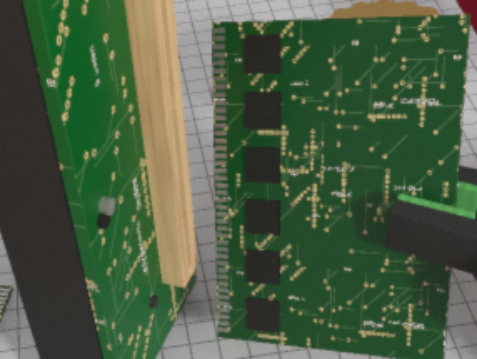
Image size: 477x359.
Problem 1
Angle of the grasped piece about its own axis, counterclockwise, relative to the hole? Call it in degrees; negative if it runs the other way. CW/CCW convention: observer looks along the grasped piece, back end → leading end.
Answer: -29
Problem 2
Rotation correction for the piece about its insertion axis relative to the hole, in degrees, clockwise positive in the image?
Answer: -29
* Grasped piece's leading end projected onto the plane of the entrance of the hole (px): [193, 184]
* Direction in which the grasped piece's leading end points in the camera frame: [-0.91, -0.14, 0.40]
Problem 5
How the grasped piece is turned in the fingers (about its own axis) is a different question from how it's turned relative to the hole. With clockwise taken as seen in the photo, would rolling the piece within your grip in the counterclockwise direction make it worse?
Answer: No
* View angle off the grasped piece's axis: 65°
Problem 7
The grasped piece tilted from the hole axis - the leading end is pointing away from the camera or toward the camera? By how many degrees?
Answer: 7° away
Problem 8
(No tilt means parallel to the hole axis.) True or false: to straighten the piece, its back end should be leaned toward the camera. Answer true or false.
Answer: false
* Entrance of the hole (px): [177, 144]
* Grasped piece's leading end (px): [215, 189]
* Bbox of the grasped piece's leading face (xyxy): [211, 30, 219, 330]
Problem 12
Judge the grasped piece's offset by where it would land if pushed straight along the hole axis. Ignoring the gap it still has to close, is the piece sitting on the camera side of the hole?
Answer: No
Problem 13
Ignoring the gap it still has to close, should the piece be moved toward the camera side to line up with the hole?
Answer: Yes
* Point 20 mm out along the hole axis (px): [249, 157]
